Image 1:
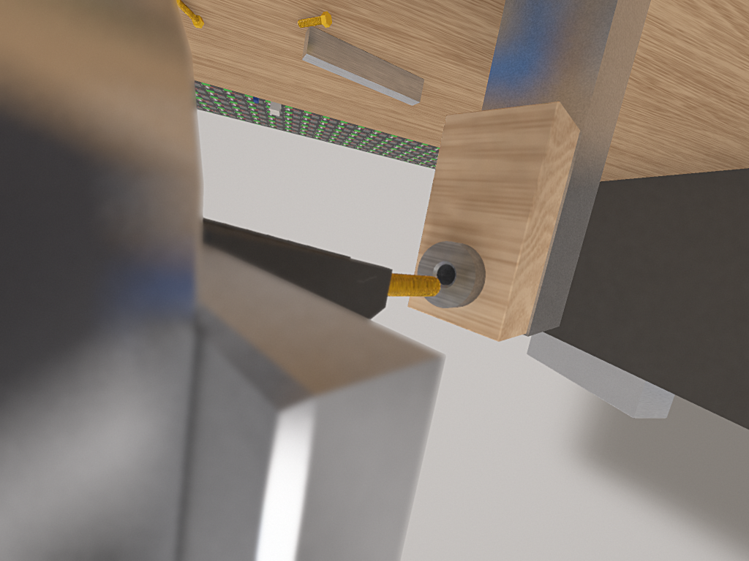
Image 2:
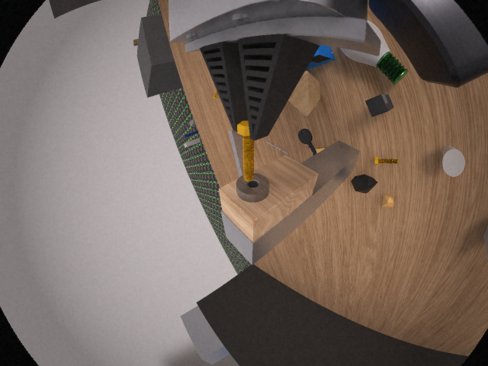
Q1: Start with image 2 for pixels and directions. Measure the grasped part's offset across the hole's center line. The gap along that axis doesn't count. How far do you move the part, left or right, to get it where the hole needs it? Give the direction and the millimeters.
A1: 2.4 mm right

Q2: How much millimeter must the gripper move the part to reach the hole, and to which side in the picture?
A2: 2.4 mm to the right

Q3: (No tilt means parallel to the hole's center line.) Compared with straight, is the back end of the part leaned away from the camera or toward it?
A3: Away from the camera

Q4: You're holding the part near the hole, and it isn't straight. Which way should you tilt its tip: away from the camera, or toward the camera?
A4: away

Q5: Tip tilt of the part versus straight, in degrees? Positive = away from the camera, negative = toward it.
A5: -2°

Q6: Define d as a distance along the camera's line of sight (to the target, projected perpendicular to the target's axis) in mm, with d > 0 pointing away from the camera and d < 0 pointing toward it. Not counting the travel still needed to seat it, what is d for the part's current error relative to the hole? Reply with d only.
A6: -2.5

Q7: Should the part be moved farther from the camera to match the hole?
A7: Yes
